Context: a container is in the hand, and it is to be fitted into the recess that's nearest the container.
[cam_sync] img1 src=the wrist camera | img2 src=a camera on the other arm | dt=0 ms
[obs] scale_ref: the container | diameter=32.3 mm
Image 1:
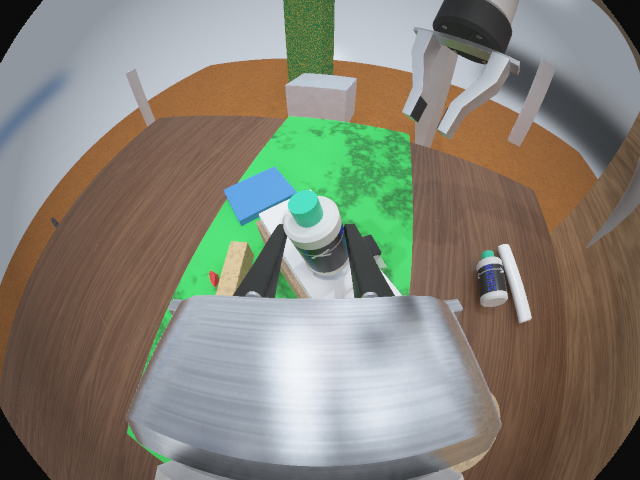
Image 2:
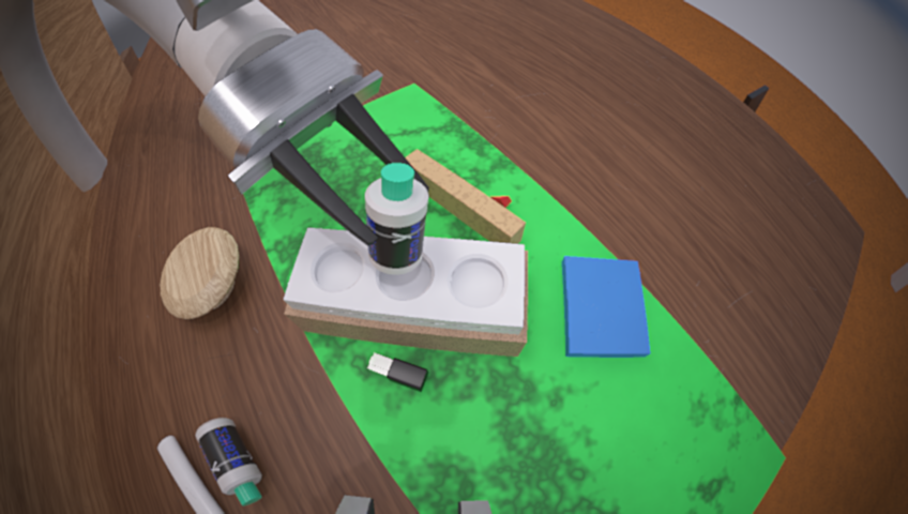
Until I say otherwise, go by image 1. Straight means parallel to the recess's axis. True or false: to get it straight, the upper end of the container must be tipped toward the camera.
False

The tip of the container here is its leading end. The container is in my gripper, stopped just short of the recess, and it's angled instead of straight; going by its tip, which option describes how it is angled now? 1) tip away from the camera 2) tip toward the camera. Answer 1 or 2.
1

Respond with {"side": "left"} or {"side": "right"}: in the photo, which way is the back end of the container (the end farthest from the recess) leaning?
{"side": "left"}

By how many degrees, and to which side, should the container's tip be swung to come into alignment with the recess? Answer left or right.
14 degrees, left

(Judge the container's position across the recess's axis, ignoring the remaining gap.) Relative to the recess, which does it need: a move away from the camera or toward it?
away

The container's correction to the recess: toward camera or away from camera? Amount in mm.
Away from camera, 5.9 mm.

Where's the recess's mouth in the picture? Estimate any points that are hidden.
[329, 258]

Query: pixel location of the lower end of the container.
[329, 256]

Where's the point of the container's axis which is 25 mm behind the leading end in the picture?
[320, 238]

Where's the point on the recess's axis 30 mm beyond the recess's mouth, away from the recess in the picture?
[330, 237]

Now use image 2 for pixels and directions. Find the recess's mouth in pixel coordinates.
[404, 273]

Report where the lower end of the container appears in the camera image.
[395, 255]

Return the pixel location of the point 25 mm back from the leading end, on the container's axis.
[395, 225]

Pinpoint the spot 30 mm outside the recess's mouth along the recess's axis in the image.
[397, 248]

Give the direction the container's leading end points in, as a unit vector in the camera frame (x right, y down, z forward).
[-0.13, 0.67, 0.73]

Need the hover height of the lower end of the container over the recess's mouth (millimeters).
14.8

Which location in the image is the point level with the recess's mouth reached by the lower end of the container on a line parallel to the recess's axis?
[398, 267]

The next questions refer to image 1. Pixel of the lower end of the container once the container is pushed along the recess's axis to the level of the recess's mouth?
[328, 265]
